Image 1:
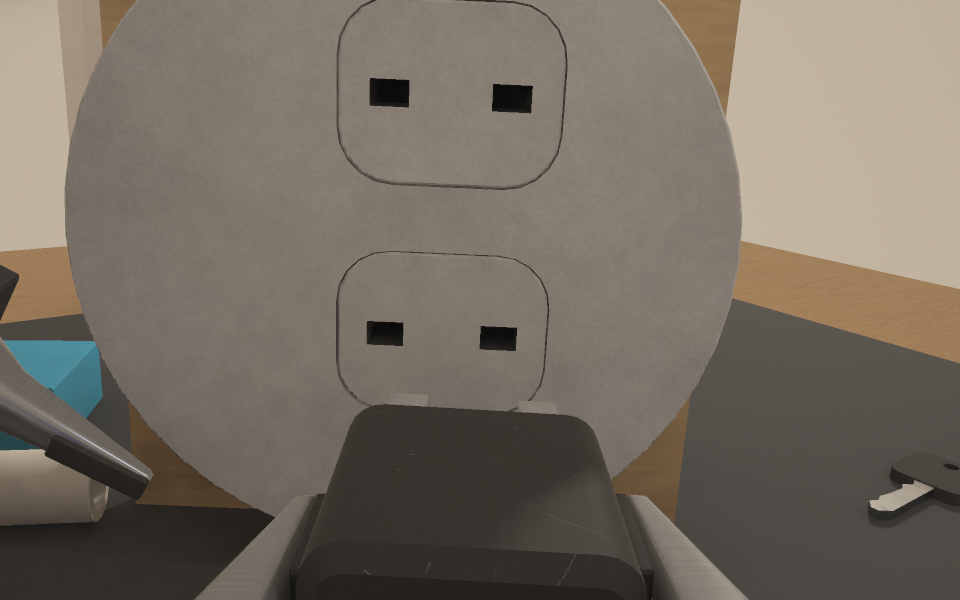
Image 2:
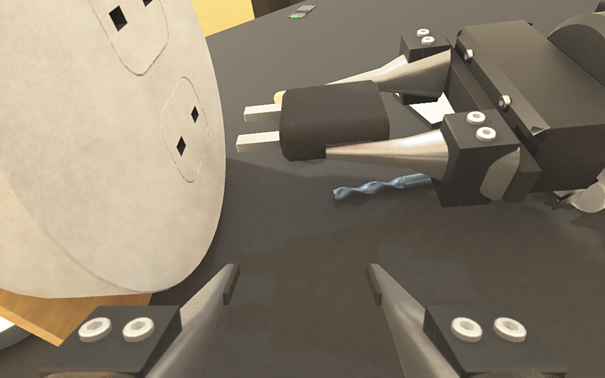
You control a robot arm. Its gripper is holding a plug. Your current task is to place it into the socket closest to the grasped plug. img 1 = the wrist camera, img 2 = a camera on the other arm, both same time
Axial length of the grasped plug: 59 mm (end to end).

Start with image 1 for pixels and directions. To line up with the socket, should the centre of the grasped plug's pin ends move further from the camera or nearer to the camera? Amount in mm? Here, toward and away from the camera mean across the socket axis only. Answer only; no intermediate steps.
nearer, 6.2 mm
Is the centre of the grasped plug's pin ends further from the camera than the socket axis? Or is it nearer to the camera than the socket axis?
further
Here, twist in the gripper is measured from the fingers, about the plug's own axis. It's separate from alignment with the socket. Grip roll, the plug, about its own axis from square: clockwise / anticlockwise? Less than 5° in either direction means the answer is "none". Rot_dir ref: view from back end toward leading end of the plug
none
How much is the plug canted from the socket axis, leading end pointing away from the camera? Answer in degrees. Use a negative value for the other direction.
0
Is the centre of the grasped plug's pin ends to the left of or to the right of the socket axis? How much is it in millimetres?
right, 6.4 mm
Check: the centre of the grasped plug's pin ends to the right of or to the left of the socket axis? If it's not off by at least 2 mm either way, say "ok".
right
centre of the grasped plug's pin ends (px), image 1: (472, 407)
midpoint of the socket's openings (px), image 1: (441, 336)
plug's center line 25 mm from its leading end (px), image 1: (472, 475)
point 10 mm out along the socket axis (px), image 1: (439, 353)
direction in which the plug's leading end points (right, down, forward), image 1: [0.01, -0.27, 0.96]
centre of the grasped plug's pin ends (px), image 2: (241, 128)
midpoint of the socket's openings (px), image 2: (188, 129)
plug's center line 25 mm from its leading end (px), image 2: (299, 122)
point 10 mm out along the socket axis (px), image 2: (212, 126)
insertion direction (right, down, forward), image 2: [-0.99, 0.08, 0.08]
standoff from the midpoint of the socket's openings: 19.4 mm
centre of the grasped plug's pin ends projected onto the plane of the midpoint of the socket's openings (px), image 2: (197, 132)
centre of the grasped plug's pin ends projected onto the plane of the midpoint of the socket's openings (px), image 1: (472, 368)
